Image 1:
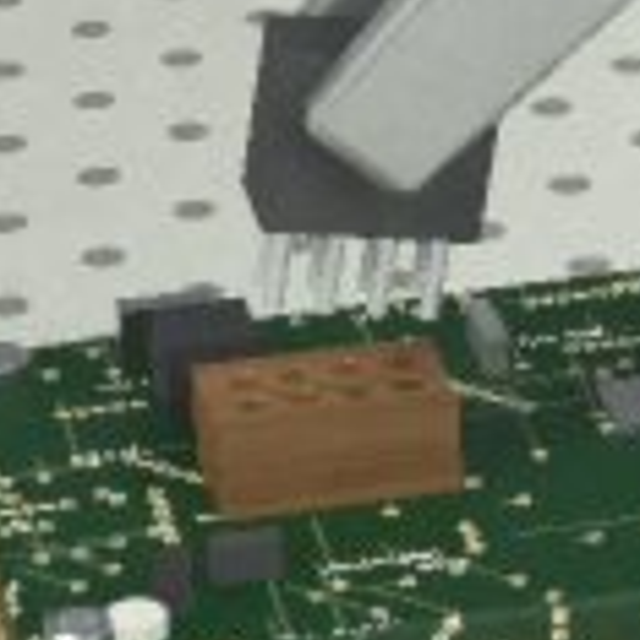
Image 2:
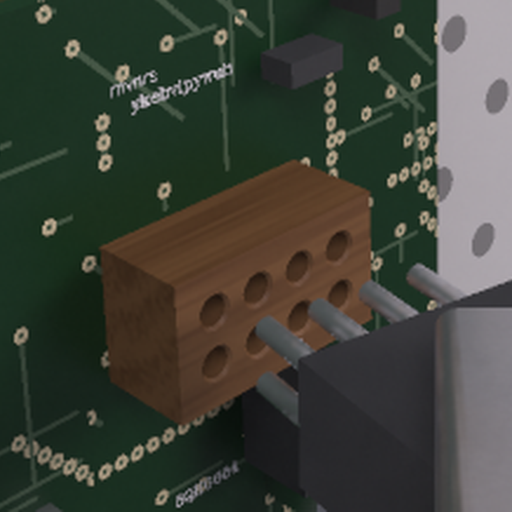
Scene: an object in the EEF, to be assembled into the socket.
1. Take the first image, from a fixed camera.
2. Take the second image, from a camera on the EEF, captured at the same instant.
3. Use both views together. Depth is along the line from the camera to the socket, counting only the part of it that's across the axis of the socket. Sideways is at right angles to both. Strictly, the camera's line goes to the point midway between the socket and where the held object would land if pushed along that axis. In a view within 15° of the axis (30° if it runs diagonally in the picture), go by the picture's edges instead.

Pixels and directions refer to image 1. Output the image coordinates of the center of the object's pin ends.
(346, 300)
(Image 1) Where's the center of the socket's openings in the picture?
(324, 382)
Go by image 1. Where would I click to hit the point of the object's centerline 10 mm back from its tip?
(360, 205)
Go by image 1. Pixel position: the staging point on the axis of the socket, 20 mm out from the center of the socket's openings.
(314, 196)
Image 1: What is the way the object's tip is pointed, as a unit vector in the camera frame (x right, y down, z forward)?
[-0.14, 0.93, 0.34]
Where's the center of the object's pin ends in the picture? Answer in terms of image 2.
(343, 327)
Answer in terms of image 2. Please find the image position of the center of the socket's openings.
(279, 304)
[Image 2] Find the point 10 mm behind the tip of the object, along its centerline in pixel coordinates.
(416, 382)
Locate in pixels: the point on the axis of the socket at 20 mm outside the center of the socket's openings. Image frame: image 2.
(451, 393)
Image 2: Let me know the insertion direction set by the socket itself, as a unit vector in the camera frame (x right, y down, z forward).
[-0.70, -0.21, 0.69]
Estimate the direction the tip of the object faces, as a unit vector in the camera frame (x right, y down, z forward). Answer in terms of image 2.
[-0.55, -0.25, 0.80]
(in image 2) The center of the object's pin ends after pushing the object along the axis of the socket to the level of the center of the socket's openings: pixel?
(261, 285)
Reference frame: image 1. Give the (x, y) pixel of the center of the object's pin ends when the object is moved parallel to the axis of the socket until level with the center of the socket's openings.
(350, 391)
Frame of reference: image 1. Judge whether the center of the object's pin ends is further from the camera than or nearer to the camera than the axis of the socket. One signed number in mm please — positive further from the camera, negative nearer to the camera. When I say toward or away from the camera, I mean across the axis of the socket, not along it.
-2
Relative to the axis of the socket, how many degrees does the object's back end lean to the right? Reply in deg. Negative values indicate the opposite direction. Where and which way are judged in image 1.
+10.6
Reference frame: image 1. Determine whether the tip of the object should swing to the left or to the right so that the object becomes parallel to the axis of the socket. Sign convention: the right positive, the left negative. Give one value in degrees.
+10.6
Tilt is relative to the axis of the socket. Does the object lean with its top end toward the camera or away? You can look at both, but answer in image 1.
away
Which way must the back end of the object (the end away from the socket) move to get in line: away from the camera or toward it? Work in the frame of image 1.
Toward it
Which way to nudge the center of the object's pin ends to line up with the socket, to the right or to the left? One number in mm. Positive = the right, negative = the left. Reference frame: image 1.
-3
